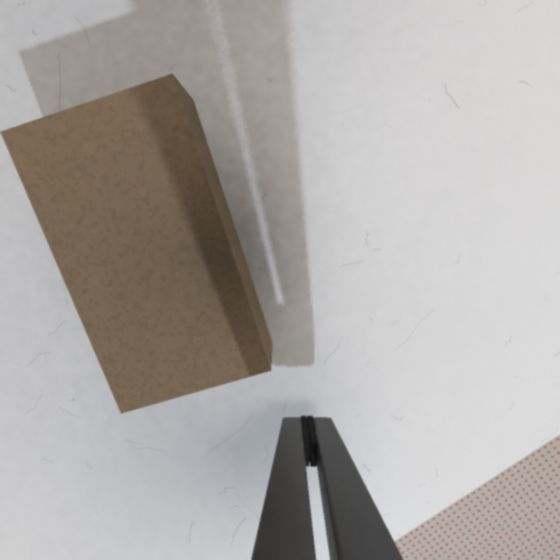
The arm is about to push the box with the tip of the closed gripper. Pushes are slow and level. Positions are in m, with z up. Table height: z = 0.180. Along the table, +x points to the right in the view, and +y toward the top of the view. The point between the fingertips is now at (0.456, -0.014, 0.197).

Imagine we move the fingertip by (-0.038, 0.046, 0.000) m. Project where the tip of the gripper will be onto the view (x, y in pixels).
(191, 298)

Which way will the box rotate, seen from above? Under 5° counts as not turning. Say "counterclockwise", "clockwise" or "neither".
neither

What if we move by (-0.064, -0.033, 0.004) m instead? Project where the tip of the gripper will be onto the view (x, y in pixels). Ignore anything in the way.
(125, 517)

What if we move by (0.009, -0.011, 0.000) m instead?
(331, 453)
